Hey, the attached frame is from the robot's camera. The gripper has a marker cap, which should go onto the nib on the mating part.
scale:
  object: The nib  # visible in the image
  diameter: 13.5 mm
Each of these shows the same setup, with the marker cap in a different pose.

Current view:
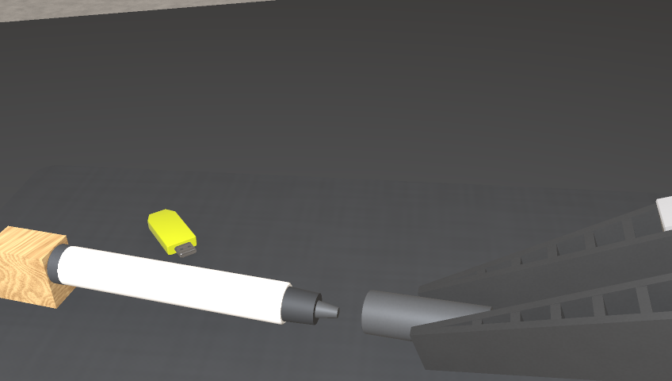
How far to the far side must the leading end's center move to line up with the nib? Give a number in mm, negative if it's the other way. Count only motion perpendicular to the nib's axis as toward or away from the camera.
-0.6
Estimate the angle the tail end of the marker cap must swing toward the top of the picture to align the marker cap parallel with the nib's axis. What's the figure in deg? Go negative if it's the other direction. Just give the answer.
-1

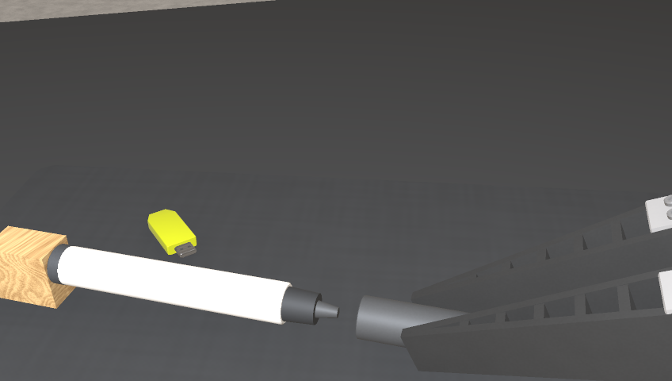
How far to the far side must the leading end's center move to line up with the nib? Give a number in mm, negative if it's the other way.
0.0
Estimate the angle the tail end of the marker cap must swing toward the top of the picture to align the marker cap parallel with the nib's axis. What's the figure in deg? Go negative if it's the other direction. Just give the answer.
0
